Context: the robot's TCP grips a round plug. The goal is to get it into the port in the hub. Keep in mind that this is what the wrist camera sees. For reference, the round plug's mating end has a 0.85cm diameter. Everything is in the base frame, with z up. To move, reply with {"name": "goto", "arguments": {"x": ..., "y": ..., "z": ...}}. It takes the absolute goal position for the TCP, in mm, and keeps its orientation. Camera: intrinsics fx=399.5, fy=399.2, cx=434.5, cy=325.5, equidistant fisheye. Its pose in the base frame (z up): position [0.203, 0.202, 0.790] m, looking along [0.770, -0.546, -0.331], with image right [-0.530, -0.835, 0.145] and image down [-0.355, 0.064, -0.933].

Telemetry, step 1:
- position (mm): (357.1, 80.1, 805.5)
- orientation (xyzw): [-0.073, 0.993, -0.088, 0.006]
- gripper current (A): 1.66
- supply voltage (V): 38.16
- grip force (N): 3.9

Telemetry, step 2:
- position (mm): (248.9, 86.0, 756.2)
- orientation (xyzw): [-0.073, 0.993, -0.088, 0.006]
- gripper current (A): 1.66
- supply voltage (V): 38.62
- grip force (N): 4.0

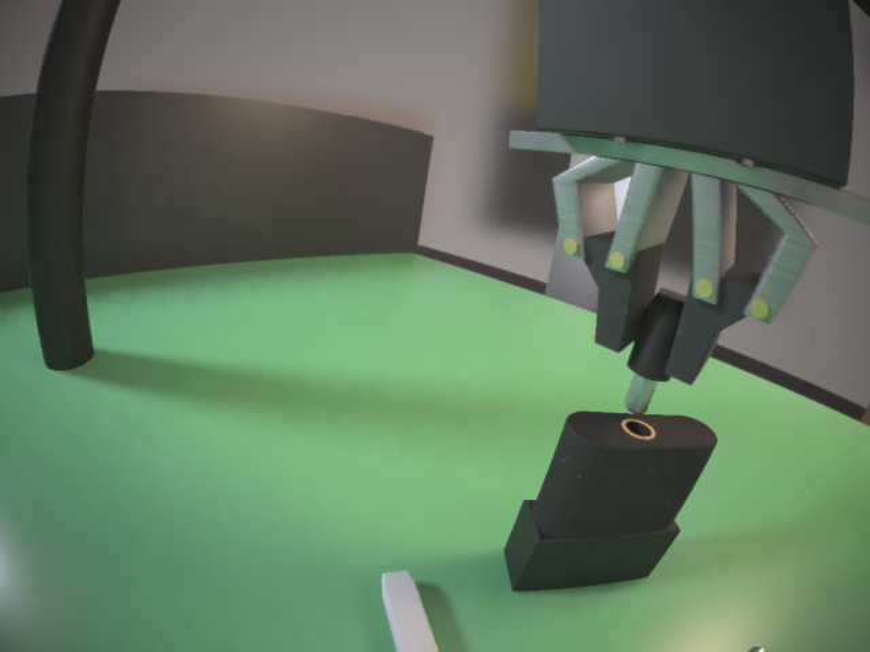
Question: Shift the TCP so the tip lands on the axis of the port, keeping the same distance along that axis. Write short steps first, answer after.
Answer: Now at (248.9, 86.0, 756.2)
Move by (-6.4, 5.9, 0.0)
x: 248.9 - 6.4 = 242.5
y: 86.0 + 5.9 = 91.9
z: 756.2 + 0.0 = 756.2
Answer: {"name": "goto", "arguments": {"x": 242.5, "y": 91.9, "z": 756.2}}
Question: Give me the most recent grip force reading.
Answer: 4.0 N
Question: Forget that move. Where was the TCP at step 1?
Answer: (357.1, 80.1, 805.5)
